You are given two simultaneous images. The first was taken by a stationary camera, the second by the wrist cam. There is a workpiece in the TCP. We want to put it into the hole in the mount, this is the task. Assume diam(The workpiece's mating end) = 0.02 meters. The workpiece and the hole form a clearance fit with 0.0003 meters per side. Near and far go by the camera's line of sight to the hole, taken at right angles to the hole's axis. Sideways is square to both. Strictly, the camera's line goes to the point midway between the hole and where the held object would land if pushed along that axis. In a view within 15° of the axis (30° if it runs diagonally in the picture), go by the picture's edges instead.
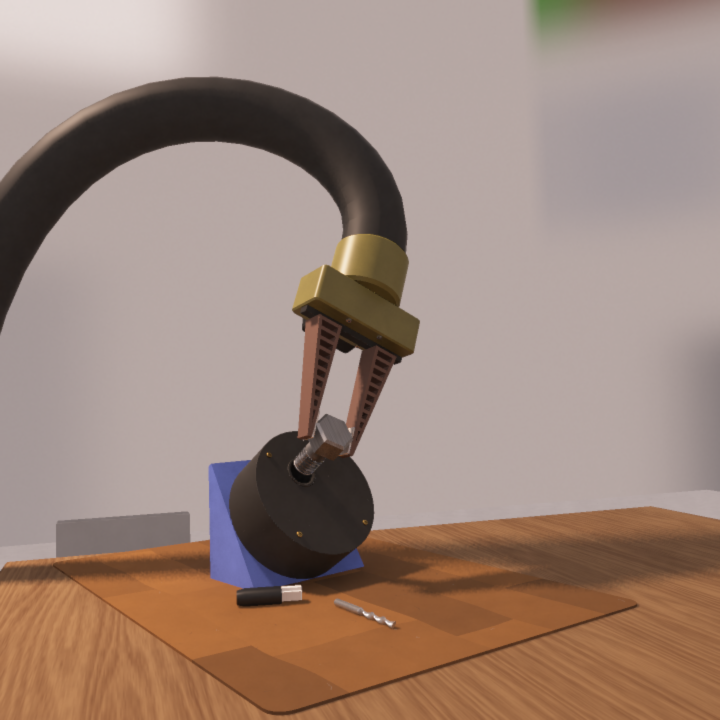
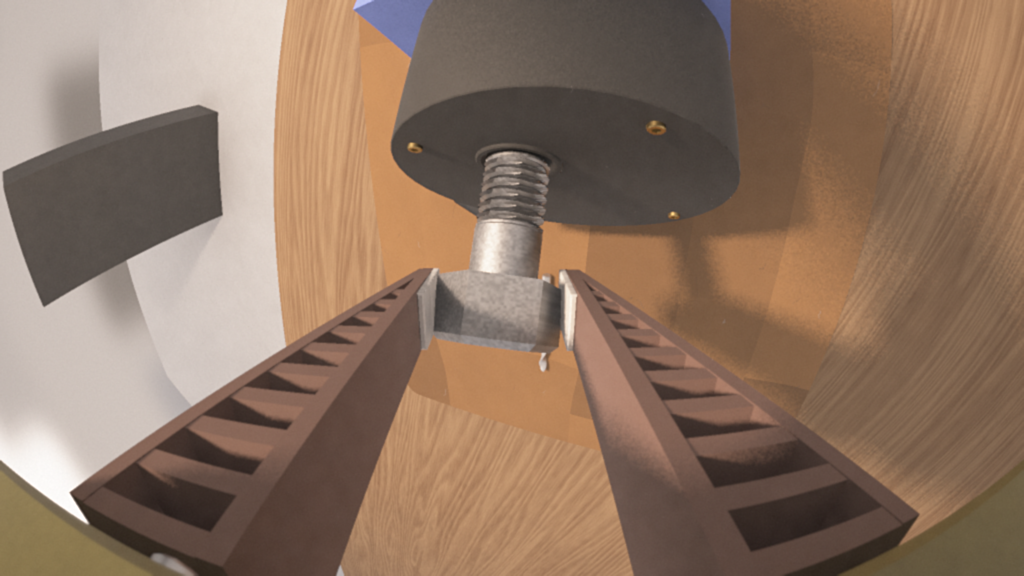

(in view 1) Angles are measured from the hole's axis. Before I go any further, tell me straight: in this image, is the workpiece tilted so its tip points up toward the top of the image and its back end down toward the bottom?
No
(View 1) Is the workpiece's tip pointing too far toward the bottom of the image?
Yes
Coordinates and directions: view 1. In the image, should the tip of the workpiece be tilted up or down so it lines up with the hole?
up
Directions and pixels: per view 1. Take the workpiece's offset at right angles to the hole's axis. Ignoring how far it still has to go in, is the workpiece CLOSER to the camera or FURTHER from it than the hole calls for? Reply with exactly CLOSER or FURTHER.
FURTHER
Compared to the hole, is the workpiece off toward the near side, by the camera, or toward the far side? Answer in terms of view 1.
Toward the far side, 4.0 mm.
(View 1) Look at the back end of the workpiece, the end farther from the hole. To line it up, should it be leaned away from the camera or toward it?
Toward it
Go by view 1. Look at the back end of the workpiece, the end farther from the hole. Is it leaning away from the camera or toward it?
Away
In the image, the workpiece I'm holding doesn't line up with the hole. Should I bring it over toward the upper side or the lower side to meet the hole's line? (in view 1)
lower
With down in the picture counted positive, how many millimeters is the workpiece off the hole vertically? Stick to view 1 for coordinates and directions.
-3.0 mm
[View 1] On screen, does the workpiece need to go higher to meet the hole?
No
